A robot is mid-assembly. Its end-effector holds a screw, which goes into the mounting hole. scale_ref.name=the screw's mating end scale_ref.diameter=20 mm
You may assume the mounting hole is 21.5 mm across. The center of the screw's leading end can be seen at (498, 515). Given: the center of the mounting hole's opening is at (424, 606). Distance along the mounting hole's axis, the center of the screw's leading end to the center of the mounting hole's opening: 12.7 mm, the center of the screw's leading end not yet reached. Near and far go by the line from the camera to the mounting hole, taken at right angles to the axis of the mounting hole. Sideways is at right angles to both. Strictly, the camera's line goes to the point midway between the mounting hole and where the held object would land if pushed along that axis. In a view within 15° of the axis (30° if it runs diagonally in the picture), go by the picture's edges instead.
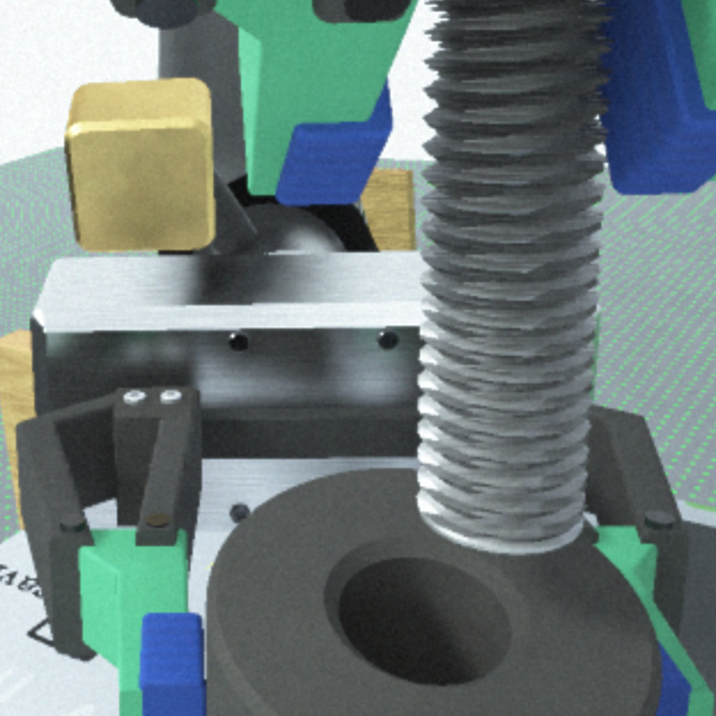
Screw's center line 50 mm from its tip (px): (514, 112)
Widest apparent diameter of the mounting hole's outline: 178 px
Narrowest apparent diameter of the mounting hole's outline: 122 px
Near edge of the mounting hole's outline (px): (413, 670)
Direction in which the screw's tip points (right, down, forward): [0.06, 0.96, 0.28]
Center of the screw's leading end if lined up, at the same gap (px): (434, 530)
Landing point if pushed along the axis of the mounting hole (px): (486, 590)
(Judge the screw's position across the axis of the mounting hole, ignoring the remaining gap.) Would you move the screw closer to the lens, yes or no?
Yes
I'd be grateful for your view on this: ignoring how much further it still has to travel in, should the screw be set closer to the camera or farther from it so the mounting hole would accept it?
closer
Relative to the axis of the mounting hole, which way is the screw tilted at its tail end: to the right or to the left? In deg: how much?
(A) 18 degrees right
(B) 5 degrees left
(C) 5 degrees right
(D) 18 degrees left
B
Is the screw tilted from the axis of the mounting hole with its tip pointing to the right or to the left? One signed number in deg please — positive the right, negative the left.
5
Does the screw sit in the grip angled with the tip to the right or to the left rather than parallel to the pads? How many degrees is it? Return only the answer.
Right, 2 degrees
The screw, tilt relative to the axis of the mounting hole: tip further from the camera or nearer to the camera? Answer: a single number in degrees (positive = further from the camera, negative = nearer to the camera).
-11
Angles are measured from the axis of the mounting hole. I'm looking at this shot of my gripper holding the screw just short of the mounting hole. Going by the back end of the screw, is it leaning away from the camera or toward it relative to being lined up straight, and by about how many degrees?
Away from the camera, 11°
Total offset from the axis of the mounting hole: 8.8 mm
